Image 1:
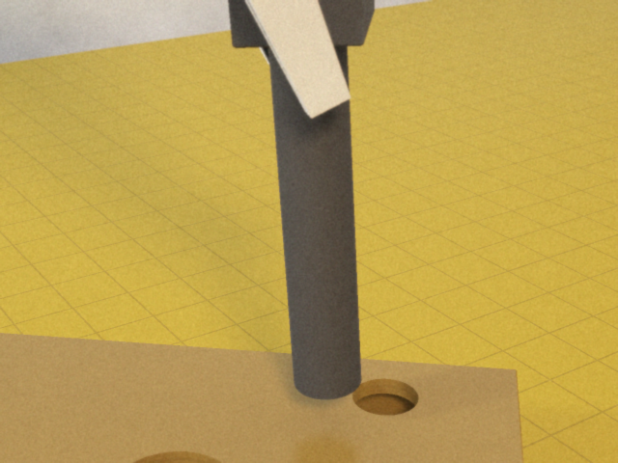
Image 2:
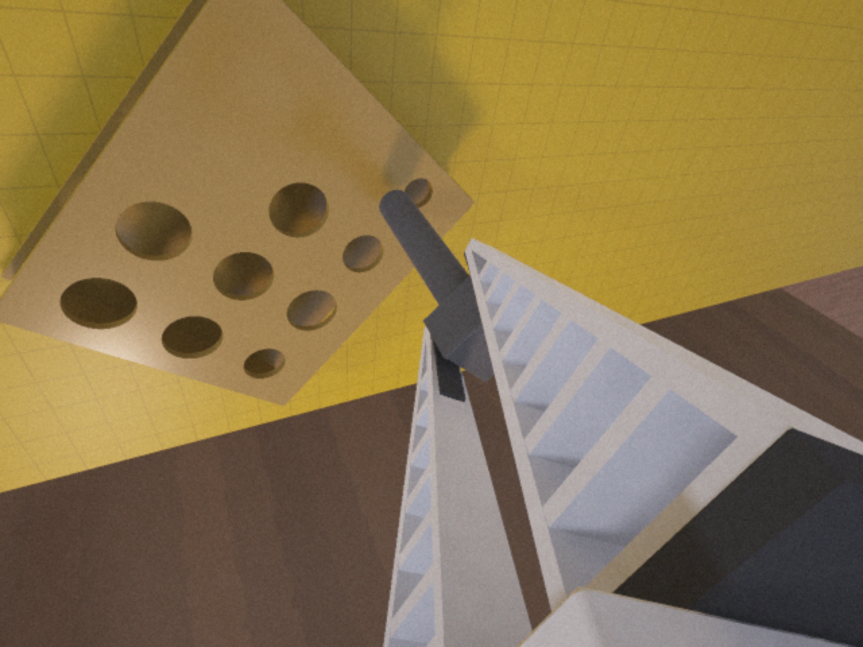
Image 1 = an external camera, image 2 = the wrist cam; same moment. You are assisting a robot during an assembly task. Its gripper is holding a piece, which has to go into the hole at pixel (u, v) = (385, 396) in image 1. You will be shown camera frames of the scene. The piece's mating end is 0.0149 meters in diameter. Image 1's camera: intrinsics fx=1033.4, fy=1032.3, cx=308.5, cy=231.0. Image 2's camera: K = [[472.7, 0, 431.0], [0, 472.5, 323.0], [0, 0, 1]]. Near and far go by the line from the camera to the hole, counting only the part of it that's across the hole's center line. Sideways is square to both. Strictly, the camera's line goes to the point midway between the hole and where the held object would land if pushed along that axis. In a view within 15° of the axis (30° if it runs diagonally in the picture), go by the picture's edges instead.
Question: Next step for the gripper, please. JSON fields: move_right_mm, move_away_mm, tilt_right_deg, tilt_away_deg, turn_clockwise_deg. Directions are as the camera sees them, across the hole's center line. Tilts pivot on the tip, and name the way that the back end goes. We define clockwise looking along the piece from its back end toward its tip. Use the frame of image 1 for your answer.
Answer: {"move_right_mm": 13.0, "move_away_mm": 9.3, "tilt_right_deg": 3, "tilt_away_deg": 2, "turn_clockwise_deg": 0}
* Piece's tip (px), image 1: (327, 379)
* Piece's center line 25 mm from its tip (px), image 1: (321, 280)
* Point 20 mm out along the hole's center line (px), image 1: (387, 320)
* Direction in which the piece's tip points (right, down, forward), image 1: [0.06, 0.90, 0.44]
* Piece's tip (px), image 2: (395, 205)
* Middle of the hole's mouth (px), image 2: (418, 193)
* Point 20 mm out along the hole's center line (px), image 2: (436, 212)
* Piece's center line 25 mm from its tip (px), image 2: (414, 232)
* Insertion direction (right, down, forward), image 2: [-0.43, -0.61, 0.66]
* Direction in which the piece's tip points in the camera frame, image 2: [-0.37, -0.62, 0.69]
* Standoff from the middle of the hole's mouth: 9.9 mm
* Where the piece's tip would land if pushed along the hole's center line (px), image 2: (387, 195)
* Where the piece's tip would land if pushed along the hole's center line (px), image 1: (327, 417)
